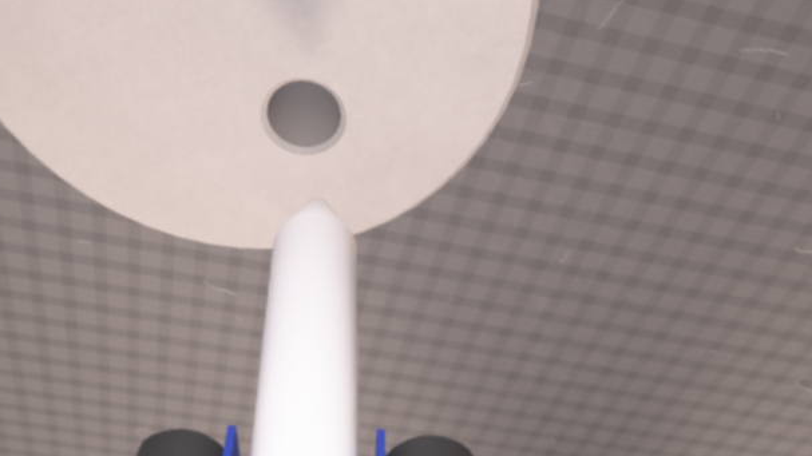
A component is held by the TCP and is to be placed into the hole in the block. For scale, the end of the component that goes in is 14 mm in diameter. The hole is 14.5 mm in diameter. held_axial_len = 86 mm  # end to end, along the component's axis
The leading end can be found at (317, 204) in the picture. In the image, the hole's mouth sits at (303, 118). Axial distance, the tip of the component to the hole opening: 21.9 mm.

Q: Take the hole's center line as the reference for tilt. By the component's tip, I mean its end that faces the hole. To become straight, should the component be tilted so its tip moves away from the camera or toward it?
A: It should be tilted so its tip moves toward the camera.

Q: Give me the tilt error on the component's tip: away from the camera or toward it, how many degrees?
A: Away from the camera, 2.1°

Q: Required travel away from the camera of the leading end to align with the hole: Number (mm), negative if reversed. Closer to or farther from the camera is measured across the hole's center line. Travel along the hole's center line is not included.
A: -4

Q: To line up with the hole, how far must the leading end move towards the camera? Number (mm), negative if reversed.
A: +4

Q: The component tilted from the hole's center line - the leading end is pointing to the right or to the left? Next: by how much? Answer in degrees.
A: left, 1.4 deg

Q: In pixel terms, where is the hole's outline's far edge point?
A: (300, 149)

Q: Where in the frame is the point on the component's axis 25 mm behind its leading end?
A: (312, 296)

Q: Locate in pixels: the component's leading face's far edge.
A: (316, 212)

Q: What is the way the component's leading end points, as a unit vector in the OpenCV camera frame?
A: [-0.01, -0.71, 0.71]

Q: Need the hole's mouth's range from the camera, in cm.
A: 16.0 cm

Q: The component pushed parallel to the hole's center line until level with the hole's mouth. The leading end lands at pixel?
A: (323, 138)
